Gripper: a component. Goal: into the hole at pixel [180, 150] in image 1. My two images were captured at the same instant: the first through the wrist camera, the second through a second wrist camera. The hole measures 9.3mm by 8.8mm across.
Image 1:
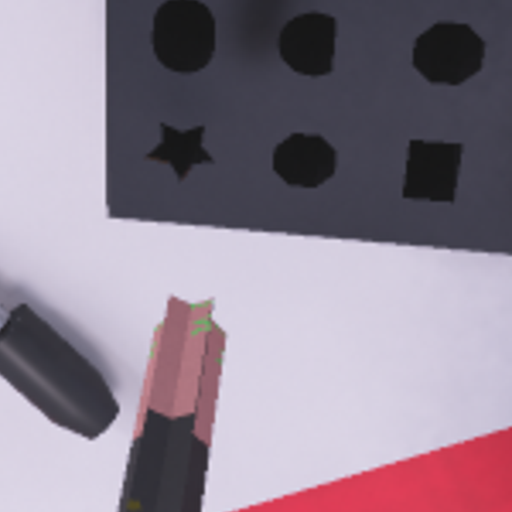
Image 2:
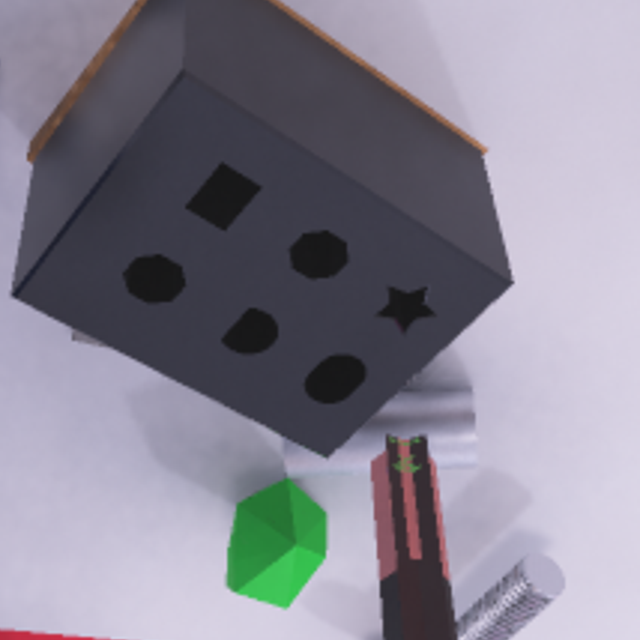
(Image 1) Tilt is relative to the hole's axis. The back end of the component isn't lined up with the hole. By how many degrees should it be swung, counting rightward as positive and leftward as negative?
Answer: -2°
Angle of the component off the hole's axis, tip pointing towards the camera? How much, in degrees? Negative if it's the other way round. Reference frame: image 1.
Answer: 0
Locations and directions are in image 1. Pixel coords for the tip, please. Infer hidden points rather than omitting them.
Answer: (191, 318)
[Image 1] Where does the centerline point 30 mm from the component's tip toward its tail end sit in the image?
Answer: (160, 493)
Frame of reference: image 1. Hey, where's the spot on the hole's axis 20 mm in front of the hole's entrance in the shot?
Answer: (159, 231)
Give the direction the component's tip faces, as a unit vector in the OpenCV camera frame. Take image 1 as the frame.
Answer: [0.19, -0.58, 0.79]
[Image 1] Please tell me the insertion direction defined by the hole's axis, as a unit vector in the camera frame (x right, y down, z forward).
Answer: [0.21, -0.58, 0.79]
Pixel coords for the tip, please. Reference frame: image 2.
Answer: (403, 451)
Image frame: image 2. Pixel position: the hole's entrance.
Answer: (406, 308)
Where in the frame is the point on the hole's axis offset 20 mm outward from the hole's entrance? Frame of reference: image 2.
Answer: (420, 398)
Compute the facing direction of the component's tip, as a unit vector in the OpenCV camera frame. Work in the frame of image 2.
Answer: [-0.04, -0.71, 0.70]
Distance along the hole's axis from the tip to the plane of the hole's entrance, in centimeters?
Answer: 3.6 cm
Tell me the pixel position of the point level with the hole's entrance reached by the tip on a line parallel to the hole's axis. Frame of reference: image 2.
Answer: (381, 283)
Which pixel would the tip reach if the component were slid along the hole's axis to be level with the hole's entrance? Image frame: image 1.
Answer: (225, 163)
